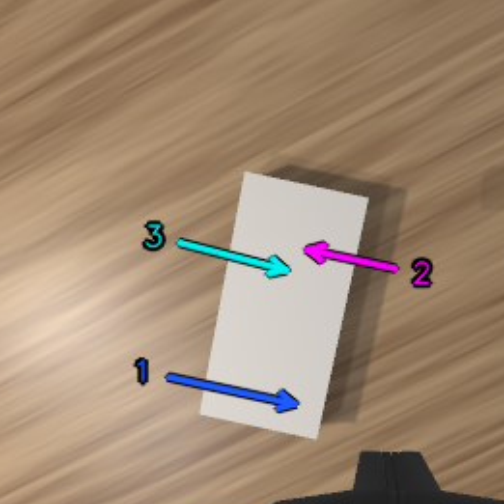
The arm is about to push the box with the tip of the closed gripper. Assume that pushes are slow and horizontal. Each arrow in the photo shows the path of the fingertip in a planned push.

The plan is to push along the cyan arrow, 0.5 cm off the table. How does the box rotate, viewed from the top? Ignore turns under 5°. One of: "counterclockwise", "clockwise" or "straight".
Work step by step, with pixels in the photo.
The push goes from (179, 242) to (285, 270).
In the photo, it goes mostly right.
The center of mass is at (284, 306).
The push's line passes above the center of mass.
Pushing right, above the center of mass, turns it clockwise.
Answer: clockwise
